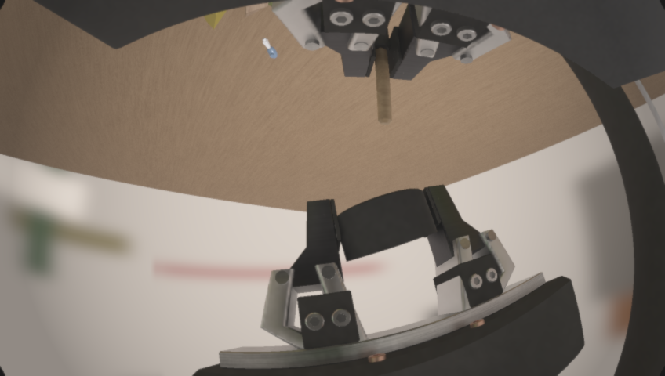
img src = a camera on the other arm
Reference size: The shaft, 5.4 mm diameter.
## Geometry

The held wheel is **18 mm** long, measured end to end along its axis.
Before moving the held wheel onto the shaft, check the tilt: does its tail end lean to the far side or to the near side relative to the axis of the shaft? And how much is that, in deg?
15° to the near side
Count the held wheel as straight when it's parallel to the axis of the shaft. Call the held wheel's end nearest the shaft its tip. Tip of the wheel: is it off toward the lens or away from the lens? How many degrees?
Away from the lens, 15°
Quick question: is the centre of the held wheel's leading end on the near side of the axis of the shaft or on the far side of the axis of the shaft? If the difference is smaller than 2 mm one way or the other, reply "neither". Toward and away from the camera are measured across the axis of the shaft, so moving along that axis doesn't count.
far side
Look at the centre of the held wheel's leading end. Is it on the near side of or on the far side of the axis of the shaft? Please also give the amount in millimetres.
11.4 mm to the far side
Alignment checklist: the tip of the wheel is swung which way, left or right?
left
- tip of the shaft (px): (385, 123)
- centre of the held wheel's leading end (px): (378, 206)
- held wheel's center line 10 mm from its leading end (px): (386, 229)
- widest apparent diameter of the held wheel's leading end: 92 px
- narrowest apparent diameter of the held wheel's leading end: 17 px
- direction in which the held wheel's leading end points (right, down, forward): [-0.27, -0.91, 0.31]
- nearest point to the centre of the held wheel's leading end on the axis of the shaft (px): (386, 208)
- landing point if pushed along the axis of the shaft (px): (378, 131)
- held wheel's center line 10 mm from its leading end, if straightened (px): (378, 230)
